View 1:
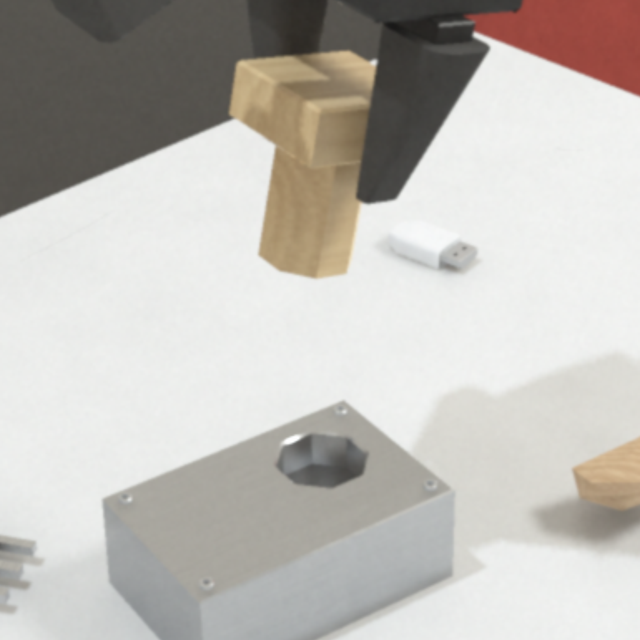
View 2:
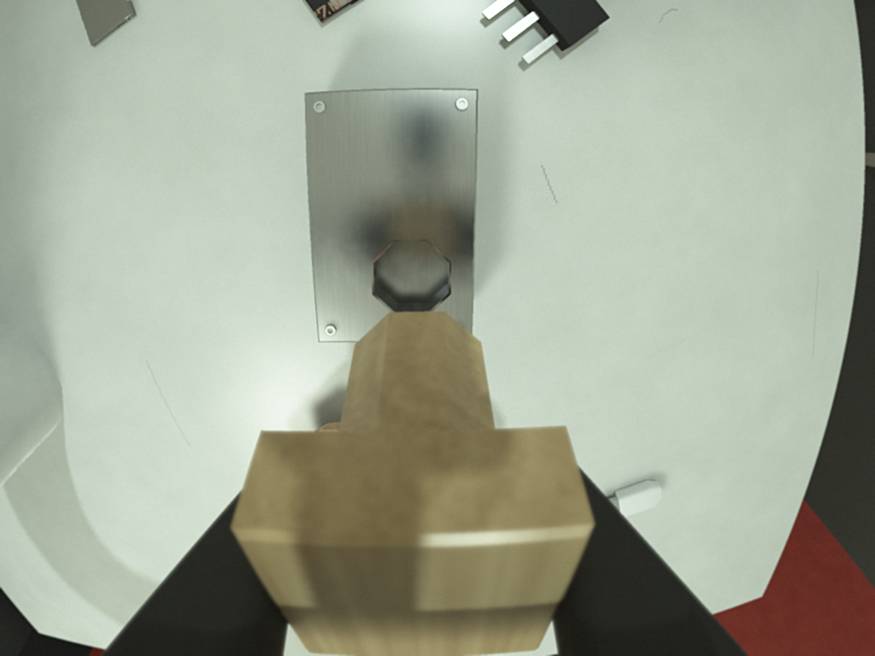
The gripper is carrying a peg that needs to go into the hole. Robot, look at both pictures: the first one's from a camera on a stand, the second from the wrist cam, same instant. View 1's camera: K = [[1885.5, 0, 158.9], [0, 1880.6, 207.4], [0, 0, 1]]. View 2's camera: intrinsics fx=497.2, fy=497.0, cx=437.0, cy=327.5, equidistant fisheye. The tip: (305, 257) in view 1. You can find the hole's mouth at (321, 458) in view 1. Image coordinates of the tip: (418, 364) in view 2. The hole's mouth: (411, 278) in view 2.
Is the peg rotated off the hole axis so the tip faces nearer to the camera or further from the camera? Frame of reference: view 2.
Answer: nearer
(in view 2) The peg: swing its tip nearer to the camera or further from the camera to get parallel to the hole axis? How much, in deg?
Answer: 12° further
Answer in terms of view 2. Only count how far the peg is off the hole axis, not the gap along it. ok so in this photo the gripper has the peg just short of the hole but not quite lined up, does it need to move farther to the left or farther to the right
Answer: farther to the left
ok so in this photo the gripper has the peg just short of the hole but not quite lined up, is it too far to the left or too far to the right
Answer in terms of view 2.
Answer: too far to the right
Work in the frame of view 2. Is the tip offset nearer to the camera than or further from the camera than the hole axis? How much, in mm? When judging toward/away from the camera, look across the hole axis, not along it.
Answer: 2.7 mm nearer
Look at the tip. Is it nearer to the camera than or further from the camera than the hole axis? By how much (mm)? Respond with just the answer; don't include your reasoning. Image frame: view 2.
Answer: 2.7 mm nearer
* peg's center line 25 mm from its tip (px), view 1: (317, 181)
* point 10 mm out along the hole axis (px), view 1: (321, 433)
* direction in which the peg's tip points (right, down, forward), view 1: [-0.12, 0.91, 0.40]
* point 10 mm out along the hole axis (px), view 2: (410, 287)
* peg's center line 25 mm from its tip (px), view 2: (417, 448)
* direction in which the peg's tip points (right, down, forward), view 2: [-0.02, -0.56, 0.83]
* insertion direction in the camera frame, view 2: [-0.03, -0.38, 0.93]
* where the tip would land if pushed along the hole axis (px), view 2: (420, 272)
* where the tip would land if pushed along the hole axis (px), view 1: (309, 456)
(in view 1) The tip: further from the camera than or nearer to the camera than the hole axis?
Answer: further
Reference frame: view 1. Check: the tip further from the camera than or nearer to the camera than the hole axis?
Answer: further
